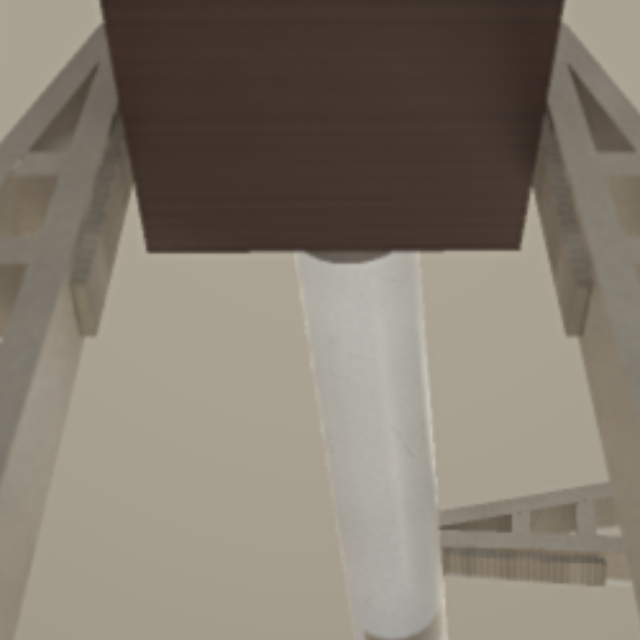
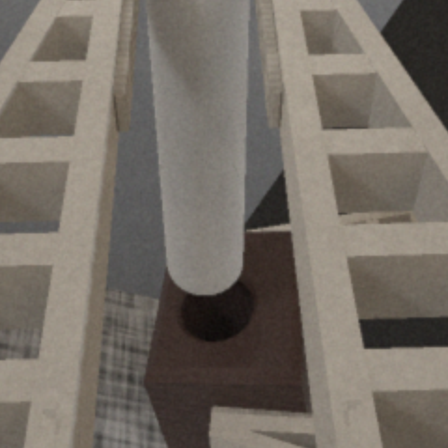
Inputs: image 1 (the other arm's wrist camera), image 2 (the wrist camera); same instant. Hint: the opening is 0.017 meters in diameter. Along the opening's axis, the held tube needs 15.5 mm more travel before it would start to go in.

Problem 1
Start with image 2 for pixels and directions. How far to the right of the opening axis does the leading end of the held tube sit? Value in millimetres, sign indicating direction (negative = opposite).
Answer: +0.1
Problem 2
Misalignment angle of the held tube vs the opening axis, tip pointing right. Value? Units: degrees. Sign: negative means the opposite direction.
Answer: -8
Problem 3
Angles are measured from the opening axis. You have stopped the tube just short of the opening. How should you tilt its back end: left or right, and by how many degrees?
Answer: Left, 8°
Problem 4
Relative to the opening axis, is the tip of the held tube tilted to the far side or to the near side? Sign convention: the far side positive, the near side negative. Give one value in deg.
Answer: +9
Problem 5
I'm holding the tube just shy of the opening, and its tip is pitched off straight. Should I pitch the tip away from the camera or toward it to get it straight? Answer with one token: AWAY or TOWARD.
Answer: TOWARD
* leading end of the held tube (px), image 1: [353, 221]
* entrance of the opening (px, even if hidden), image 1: [354, 136]
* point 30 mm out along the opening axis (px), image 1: [352, 288]
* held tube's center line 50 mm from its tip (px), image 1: [381, 469]
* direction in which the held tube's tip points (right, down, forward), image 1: [-0.10, -0.84, -0.53]
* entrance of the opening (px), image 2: [216, 304]
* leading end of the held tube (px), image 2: [204, 259]
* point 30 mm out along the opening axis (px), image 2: [192, 214]
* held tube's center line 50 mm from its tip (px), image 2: [200, 101]
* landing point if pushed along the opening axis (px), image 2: [216, 304]
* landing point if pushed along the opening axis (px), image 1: [354, 137]
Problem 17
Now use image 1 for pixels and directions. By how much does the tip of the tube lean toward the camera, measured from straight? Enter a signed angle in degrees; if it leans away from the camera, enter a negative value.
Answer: -10°
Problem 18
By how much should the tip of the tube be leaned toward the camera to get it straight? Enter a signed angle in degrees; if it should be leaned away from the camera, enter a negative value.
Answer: 10°
